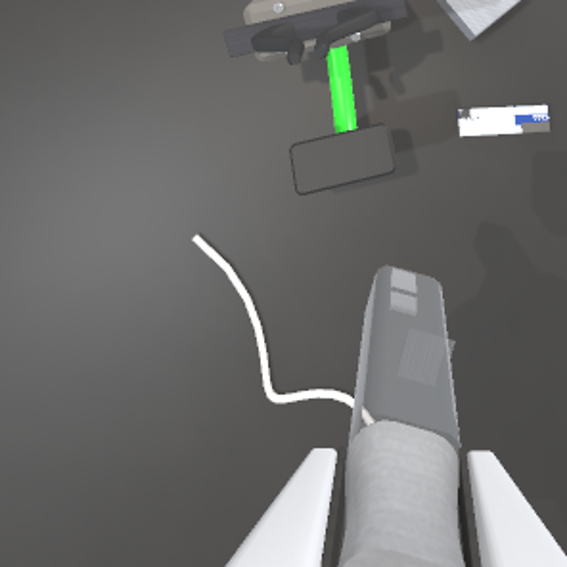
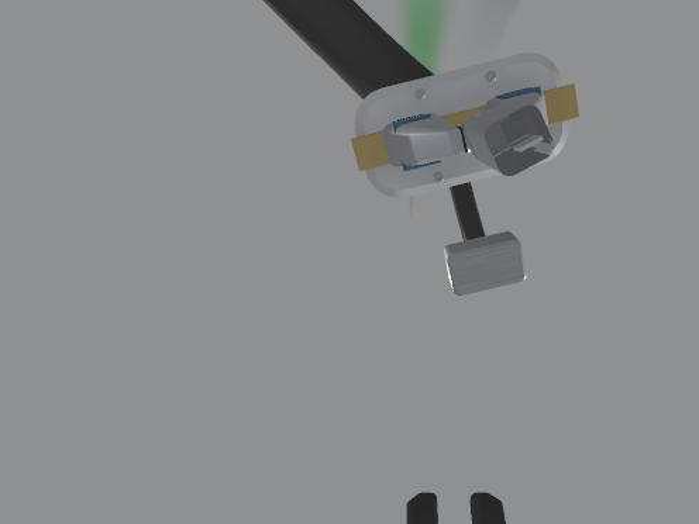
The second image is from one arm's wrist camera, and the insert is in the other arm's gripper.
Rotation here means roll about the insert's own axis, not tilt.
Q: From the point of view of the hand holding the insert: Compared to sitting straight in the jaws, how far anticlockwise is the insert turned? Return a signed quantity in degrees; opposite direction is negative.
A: -15

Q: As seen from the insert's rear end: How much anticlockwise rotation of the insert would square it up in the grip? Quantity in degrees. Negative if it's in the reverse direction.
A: 15

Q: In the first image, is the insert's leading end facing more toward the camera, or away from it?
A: away

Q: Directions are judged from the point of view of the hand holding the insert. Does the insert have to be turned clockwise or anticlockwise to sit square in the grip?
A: anticlockwise
